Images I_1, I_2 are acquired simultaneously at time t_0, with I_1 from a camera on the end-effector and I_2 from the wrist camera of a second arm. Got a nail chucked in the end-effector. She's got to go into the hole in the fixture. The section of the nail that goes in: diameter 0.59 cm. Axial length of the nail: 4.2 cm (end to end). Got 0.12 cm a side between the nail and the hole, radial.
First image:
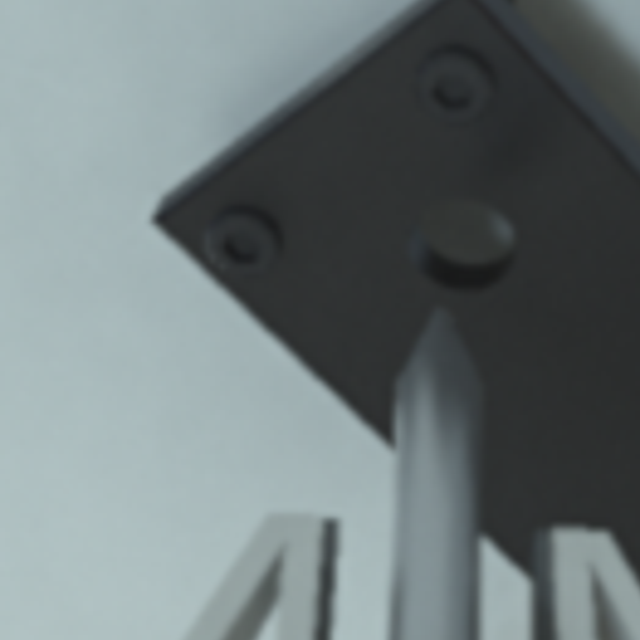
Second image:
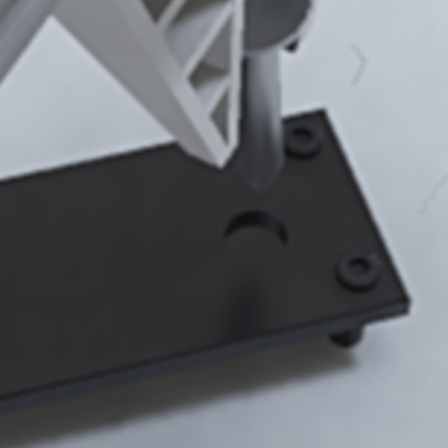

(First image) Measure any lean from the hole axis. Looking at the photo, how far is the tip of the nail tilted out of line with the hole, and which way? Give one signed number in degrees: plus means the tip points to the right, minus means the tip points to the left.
-9°

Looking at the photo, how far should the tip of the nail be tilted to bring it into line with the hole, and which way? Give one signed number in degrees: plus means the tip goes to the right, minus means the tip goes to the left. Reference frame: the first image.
9°
